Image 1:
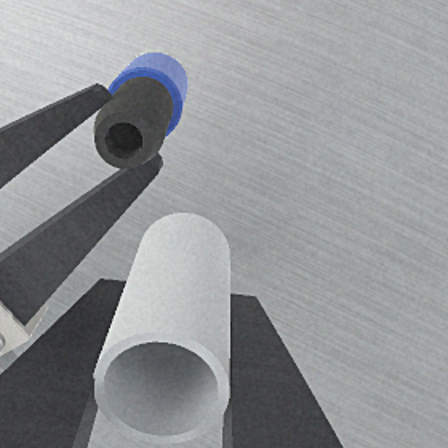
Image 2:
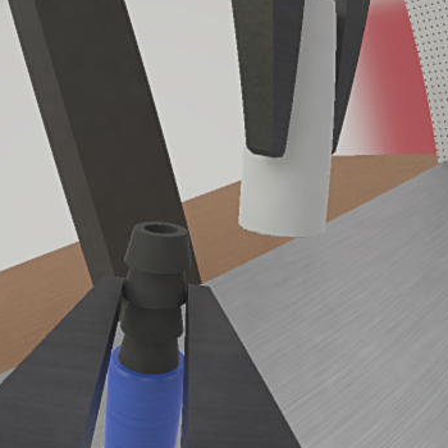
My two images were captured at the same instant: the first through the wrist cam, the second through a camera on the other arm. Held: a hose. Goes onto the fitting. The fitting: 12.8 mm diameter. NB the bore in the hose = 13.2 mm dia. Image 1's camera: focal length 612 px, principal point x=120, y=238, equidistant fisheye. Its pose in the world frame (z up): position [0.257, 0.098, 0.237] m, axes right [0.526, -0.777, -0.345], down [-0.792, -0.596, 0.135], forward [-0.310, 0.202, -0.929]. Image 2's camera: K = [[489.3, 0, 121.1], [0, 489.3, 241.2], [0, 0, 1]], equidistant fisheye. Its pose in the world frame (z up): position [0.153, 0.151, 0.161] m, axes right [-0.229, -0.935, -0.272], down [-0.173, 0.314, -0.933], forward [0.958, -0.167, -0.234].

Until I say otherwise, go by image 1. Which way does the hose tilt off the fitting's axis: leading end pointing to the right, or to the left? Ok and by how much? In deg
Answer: Right, 1°

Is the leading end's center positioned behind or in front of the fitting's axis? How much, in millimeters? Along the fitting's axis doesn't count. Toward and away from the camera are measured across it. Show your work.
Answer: Image 1: leading end at x=184, y=255, fitting at x=123, y=140
Image 2: leading end at x=281, y=227, fitting at x=161, y=228
Let g be the gap along the axis, d the offset away from image 1's camera, and s the offset to the right in image 1
s ≈ 15.2 mm
In image 1 it looks 12.0 mm out along the axis: 0.3 g + 0.92 d - 0.23 s = 12.0
In image 2 it looks 2.2 mm out along the axis: 0.97 g - 0.21 d + 0.15 s = 2.2
Solving: g = 3.3 mm, d = 15.8 mm
Answer: Behind, 15.8 mm

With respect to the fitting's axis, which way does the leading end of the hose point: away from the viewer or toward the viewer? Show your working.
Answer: Leading end at x=184, y=255
30 mm back along its center line: x=168, y=345
If it were straight, that would be at x=170, y=357
The difference has a component of 10.4 px toward the viewer
At about 6.39 px/mm, that's 10.4 / 6.39 = 1.6 mm
Its back end leans asin(1.6 / 30) = 3° that way, so its leading end points away from the viewer
Answer: Away

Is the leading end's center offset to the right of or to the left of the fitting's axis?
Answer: Right
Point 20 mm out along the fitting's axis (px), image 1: x=102, y=179
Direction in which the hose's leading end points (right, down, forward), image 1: [0.16, -0.36, 0.92]
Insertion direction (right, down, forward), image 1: [0.15, -0.41, 0.90]
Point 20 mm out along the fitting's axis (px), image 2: x=169, y=120
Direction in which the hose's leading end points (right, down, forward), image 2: [-0.01, 0.97, 0.26]
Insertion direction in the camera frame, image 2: [-0.06, 0.95, 0.29]
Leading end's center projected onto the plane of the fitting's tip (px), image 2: x=278, y=244
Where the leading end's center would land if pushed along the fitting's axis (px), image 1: x=185, y=247
